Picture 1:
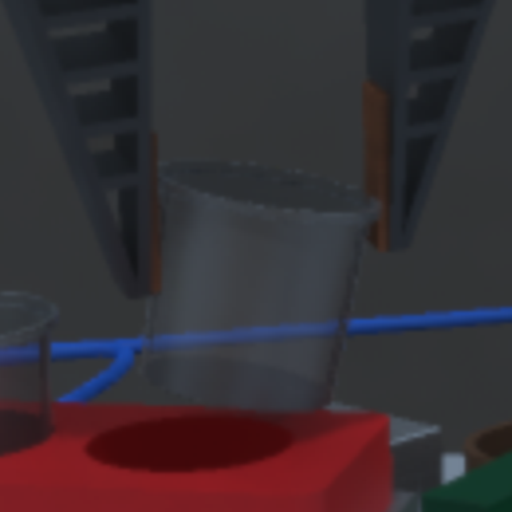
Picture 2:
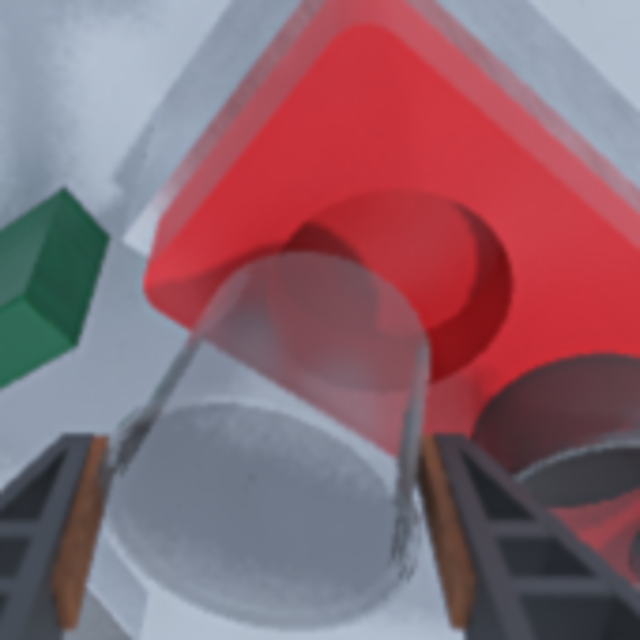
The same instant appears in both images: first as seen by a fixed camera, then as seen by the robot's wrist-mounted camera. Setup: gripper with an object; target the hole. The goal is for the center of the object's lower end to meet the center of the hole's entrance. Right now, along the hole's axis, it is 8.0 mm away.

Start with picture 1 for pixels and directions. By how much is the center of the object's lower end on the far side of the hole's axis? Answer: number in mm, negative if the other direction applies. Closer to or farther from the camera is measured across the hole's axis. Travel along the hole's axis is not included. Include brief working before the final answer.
Picture 1: leading end at [236, 385], hole at [189, 443]
Picture 2: leading end at [313, 356], hole at [388, 300]
Let g be the gap along the axis, d the offset away from picture 1's camera, and s the offset to the right in picture 1
s ≈ 8.9 mm
In picture 1 it looks 9.9 mm out along the axis: 0.96 g + 0.27 d = 9.9
In picture 2 it looks 7.1 mm out along the axis: 0.59 g + 0.71 d - 0.39 s = 7.1
Solving: g = 8.0 mm, d = 8.2 mm
Final answer: 8.2

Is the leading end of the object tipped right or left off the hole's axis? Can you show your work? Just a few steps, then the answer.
Leading end at [236, 385]
30 mm back along its center line: [261, 222]
If it were straight, that would be at [228, 221]
The difference has a component of 33.8 px right
At about 5.65 px/mm, that's 33.8 / 5.65 = 6.0 mm
Its rear end leans asin(6.0 / 30) = 12° that way, so its leading end points left
Final answer: Left

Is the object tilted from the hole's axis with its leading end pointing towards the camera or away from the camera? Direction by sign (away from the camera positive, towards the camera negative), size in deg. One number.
-1

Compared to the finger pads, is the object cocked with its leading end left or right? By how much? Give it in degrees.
Left, 14°
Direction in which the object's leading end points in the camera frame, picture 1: [-0.17, 0.95, 0.26]
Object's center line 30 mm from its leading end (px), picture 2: [265, 491]
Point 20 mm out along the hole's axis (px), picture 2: [394, 386]
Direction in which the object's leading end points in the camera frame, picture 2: [0.25, -0.68, 0.69]
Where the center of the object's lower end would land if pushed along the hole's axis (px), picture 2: [314, 323]
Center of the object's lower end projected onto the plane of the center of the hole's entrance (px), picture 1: [238, 428]

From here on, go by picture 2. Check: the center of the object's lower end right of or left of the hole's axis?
Left
